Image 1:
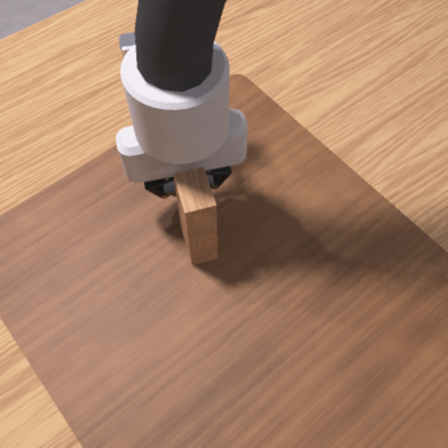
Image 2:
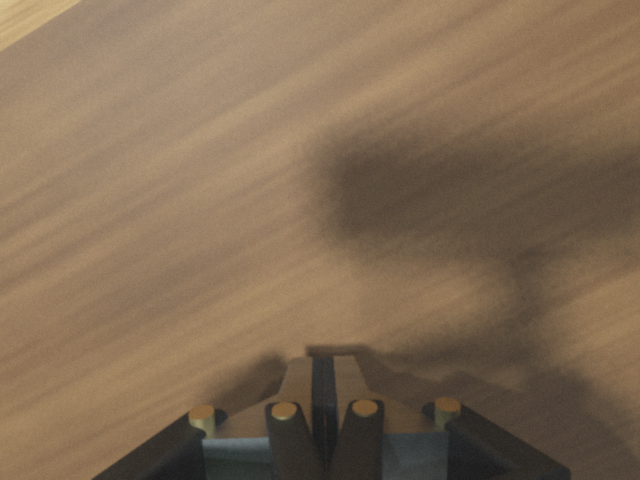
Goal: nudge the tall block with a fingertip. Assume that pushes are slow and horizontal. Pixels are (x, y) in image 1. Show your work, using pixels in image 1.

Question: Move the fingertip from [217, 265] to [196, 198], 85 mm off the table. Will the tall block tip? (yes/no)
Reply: Center of mass: [197, 219]
The push is 85 mm up, and the edge of the base is 18 mm past the center of mass.
Tipping takes table friction over about 0.2, and most tables have more.
Answer: yes
